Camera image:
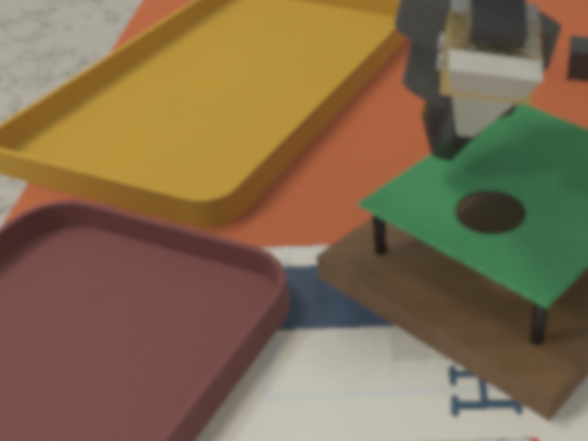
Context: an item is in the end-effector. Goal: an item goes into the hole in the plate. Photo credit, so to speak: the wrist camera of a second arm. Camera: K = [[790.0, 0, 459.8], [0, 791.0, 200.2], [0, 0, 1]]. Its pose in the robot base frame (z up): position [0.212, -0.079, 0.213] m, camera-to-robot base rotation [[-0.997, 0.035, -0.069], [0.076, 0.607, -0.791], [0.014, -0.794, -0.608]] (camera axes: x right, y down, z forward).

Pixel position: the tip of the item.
[442, 155]

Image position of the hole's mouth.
[490, 211]

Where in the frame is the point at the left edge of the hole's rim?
[454, 210]

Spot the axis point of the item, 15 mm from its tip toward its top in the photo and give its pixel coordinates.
[452, 118]

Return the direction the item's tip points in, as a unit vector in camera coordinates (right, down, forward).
[-0.26, 0.88, 0.41]

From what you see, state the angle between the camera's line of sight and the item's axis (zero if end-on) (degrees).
69°

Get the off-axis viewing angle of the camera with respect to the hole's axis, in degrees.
52°

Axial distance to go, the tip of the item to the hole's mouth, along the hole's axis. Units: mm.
10 mm

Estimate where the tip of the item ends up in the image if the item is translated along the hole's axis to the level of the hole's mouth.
[442, 177]

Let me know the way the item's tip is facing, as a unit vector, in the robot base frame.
[0.26, 0.19, -0.95]

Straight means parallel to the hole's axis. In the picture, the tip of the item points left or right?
left

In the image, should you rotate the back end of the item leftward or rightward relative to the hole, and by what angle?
Leftward, 14°

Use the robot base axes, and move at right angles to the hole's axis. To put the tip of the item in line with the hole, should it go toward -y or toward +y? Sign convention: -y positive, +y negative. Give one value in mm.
-22

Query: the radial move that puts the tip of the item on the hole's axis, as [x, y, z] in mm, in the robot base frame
[-16.2, 21.8, 0.0]

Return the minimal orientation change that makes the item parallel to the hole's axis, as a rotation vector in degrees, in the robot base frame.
[-11, 15, 0]

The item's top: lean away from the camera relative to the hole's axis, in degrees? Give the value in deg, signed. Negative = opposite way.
13

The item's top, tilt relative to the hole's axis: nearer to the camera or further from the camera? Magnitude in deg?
Further, 13°

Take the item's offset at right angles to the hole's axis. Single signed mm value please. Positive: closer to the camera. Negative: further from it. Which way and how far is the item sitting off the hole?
-20

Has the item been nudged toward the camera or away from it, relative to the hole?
Away from it
